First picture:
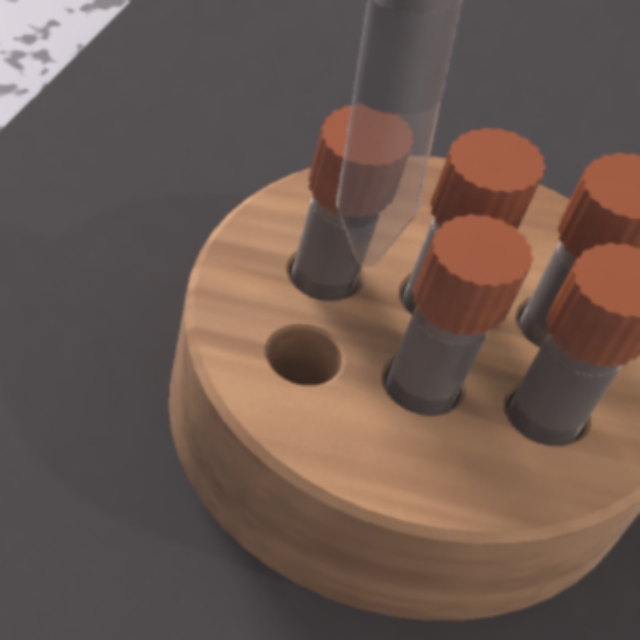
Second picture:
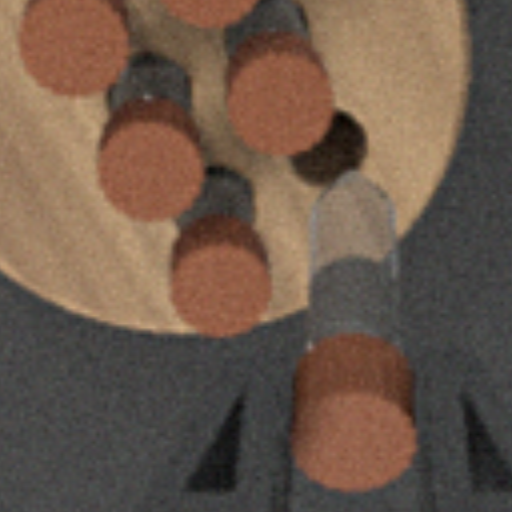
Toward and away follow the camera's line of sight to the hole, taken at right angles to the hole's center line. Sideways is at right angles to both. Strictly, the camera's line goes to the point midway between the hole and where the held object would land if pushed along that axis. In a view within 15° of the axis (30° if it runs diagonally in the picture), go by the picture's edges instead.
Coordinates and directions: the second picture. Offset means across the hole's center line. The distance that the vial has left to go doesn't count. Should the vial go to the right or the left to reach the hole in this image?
The left
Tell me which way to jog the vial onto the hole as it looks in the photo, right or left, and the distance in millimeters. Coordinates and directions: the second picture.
Left, 2 millimeters
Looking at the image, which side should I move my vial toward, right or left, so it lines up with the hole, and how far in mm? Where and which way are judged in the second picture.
Left, 2 mm
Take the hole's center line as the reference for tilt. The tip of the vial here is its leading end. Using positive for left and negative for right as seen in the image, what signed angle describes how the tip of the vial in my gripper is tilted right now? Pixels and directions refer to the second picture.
-8°
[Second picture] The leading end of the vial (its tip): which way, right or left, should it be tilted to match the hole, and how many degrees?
Left, 8°
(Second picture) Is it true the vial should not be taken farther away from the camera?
No
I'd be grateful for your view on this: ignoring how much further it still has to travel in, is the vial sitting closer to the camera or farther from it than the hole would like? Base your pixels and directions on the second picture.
closer
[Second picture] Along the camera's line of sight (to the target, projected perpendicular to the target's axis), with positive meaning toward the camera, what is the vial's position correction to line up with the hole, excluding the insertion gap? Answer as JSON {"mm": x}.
{"mm": -5}
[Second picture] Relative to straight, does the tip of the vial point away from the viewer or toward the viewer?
toward
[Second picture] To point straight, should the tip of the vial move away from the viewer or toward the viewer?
away
